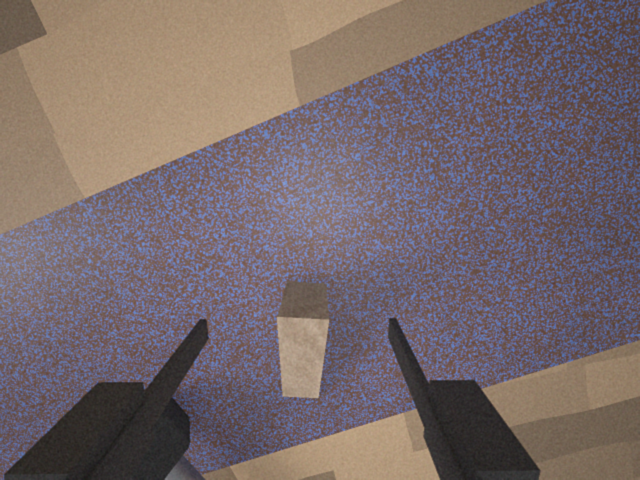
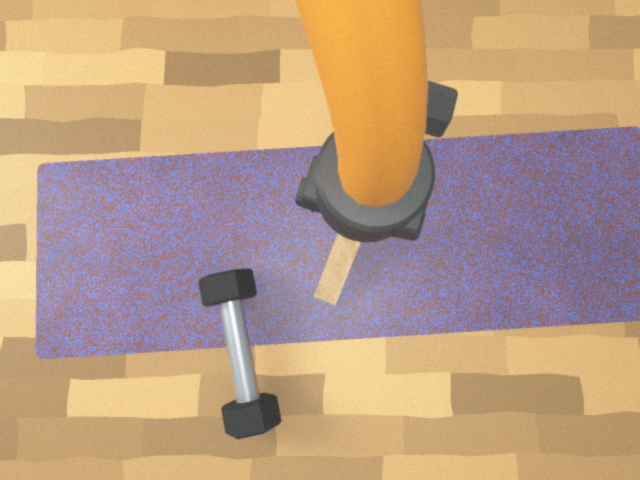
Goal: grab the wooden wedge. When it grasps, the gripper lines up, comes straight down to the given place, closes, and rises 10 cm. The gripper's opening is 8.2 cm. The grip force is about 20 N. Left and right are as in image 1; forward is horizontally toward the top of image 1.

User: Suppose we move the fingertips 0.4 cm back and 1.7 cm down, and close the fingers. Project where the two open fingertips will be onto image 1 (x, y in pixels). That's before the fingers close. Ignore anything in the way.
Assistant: [221, 316] and [379, 315]

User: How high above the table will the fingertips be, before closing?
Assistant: 3.5 cm

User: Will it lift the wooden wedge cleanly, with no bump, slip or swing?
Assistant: Yes.
